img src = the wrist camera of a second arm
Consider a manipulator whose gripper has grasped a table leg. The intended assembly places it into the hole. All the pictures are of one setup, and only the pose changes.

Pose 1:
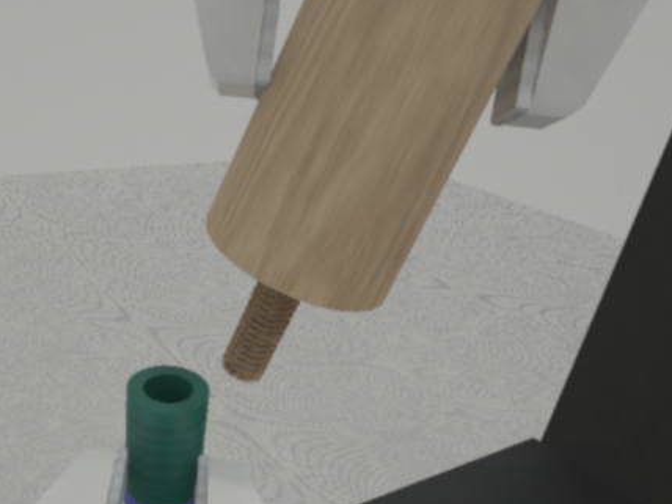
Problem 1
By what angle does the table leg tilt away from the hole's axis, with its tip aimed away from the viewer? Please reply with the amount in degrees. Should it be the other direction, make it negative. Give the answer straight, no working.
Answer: 2

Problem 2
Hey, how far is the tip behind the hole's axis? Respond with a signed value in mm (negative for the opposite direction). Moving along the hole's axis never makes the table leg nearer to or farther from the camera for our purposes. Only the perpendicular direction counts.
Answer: -6.6

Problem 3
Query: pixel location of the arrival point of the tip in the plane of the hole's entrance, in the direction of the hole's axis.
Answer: [234, 422]

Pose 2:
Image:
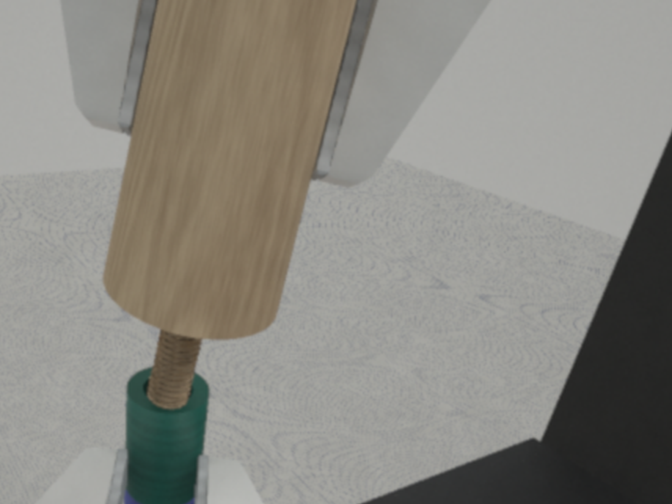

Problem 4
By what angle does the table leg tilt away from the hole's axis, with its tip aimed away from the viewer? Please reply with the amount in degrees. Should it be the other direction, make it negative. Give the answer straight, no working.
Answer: 2

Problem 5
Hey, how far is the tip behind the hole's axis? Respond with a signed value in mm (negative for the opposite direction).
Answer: -2.8

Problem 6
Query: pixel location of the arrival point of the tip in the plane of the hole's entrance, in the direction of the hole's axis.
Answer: [167, 399]

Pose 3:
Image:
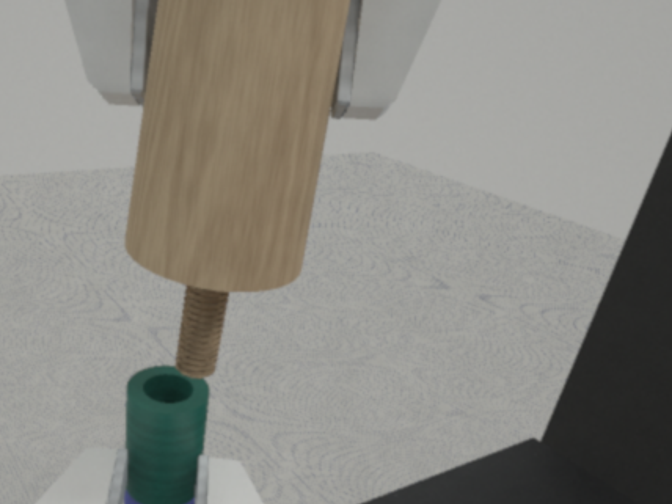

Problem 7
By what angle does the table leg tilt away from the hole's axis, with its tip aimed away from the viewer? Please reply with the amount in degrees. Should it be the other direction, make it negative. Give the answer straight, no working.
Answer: -1

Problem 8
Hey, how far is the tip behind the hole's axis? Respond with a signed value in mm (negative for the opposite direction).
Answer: -1.3

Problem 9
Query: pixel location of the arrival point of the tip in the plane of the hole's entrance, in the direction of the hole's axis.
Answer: [192, 395]

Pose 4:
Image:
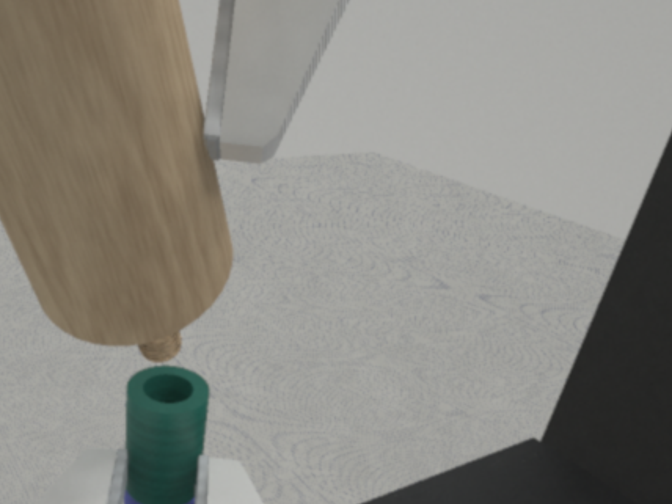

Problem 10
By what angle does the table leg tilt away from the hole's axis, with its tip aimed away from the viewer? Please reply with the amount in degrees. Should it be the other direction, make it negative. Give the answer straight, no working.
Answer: 26

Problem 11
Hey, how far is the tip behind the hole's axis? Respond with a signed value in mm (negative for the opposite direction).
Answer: -3.3

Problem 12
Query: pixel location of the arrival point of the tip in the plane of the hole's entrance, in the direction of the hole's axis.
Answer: [158, 401]

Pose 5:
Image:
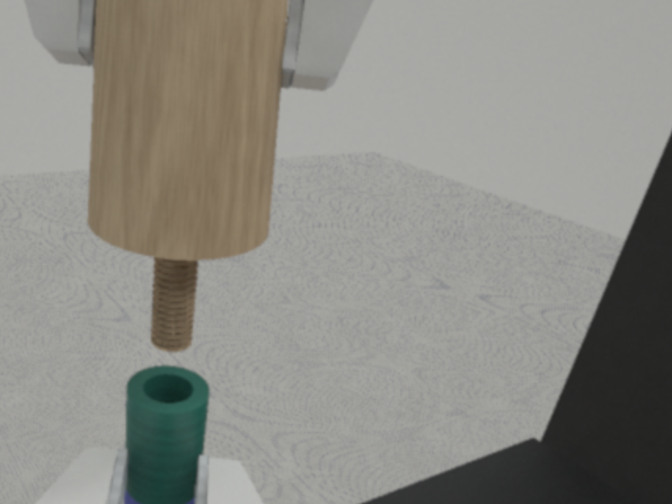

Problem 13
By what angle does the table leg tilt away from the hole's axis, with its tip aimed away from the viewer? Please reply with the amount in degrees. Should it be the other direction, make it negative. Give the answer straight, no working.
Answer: 0

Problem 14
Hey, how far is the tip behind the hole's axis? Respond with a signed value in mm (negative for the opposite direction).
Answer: 0.0

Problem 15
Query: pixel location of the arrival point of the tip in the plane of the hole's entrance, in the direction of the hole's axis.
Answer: [168, 388]

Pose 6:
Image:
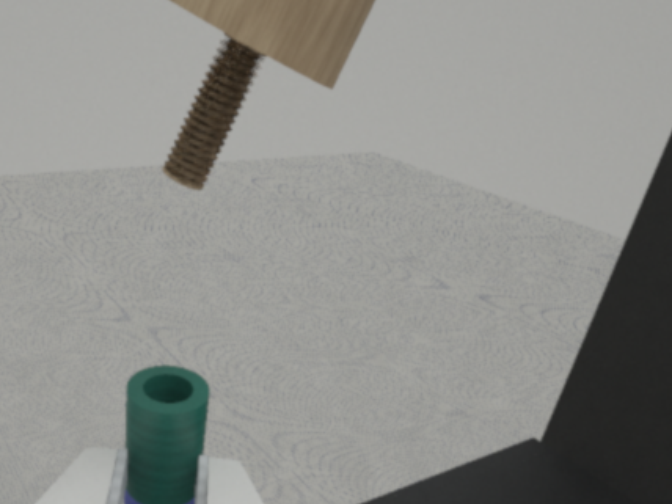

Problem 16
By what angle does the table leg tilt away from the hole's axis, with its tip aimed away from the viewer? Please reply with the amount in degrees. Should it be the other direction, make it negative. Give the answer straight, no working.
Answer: -3

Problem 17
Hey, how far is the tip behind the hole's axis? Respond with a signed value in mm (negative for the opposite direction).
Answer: 4.1

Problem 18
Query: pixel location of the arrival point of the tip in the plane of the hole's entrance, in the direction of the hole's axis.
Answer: [169, 373]

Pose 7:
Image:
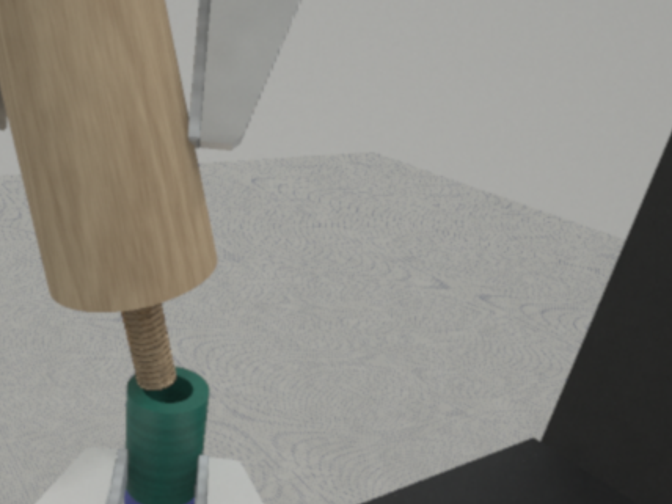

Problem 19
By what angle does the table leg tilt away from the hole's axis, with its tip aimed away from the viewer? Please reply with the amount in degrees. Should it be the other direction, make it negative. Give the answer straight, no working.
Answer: -1

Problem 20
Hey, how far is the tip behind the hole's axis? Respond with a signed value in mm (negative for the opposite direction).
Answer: 1.1

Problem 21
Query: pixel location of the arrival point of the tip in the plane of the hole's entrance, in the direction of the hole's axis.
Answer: [156, 383]

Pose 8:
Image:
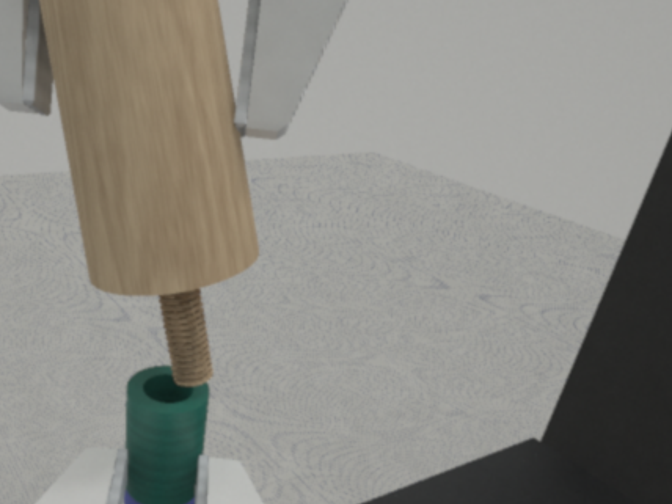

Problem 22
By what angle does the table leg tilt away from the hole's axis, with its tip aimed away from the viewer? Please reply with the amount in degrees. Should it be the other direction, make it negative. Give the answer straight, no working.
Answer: -5

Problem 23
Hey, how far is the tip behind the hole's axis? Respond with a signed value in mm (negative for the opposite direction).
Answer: -0.1

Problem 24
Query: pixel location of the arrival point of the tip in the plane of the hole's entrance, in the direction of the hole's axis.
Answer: [192, 390]
